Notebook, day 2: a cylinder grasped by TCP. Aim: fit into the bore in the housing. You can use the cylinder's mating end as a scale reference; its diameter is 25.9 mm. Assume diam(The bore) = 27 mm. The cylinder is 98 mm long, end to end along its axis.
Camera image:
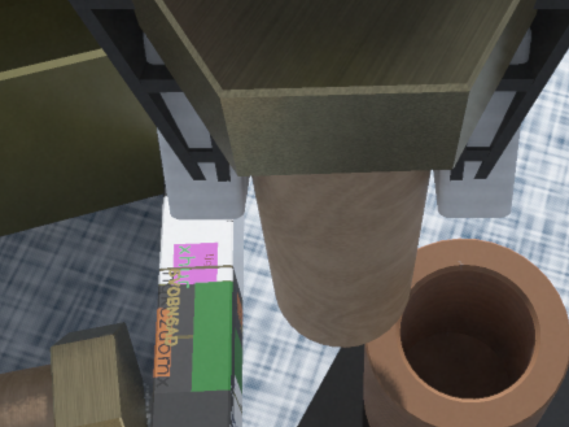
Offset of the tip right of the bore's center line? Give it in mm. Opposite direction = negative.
-25

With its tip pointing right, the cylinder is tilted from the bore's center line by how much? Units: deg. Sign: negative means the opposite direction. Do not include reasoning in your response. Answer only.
-1.1

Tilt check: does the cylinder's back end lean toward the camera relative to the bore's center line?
Yes

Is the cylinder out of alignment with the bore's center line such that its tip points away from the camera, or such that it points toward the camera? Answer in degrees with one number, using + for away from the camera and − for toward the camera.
+2.6

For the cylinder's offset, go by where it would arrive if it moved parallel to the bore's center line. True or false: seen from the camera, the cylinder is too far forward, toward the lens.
False

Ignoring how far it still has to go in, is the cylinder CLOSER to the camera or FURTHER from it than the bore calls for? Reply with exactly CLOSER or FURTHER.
FURTHER

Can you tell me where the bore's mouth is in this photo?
(468, 331)

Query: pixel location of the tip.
(342, 281)

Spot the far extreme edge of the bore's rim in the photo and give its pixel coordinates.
(473, 269)

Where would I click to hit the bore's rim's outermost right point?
(536, 339)

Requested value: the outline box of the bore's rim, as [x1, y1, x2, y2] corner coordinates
[400, 269, 536, 397]

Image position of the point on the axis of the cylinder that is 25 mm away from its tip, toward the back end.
(342, 227)

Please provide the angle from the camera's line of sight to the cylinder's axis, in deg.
20.6 degrees

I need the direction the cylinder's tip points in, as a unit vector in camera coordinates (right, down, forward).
[-0.04, 0.43, 0.90]

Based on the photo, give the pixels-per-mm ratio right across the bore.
5.1

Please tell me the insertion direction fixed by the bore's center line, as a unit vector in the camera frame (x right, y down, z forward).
[-0.02, 0.47, 0.88]

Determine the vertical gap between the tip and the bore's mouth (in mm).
11 mm

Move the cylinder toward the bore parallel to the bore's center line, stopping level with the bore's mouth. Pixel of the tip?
(343, 303)

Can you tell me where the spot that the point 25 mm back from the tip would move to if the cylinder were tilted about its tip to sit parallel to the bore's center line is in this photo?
(340, 221)
